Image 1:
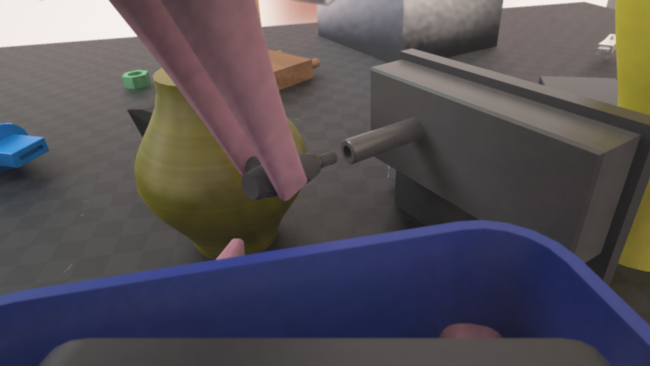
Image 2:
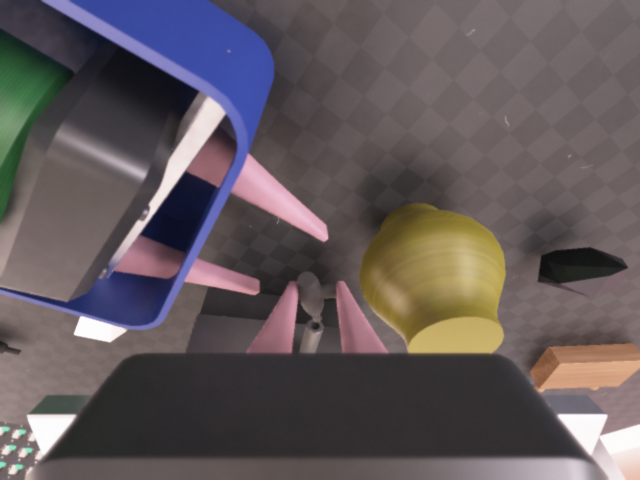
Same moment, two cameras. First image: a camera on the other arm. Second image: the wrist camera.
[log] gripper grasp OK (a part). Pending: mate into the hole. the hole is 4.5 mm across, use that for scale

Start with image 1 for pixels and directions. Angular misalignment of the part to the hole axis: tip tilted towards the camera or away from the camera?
away
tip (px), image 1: (332, 157)
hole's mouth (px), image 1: (347, 152)
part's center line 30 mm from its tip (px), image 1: (260, 183)
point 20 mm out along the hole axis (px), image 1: (291, 171)
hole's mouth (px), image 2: (315, 325)
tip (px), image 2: (317, 318)
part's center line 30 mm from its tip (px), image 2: (307, 284)
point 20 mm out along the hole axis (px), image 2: (323, 298)
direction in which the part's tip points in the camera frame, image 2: [0.12, 0.63, 0.77]
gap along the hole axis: 5.5 mm
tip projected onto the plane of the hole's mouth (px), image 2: (315, 325)
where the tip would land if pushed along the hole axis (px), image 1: (347, 152)
